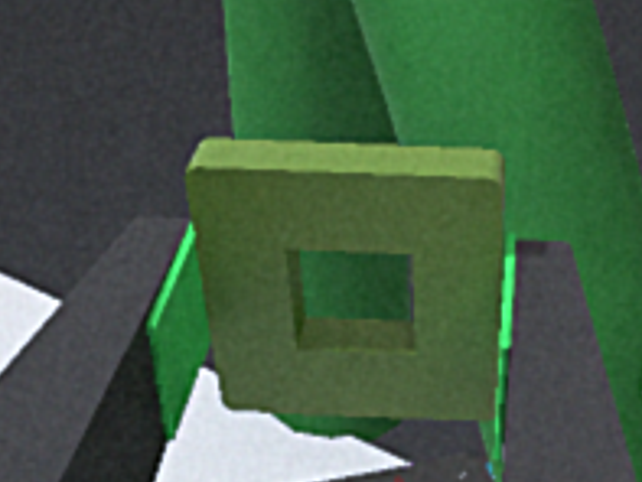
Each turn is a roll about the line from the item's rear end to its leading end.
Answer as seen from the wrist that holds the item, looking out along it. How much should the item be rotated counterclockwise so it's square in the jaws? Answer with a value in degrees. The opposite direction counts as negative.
-2

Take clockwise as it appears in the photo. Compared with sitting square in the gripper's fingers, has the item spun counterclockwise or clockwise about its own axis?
Counterclockwise
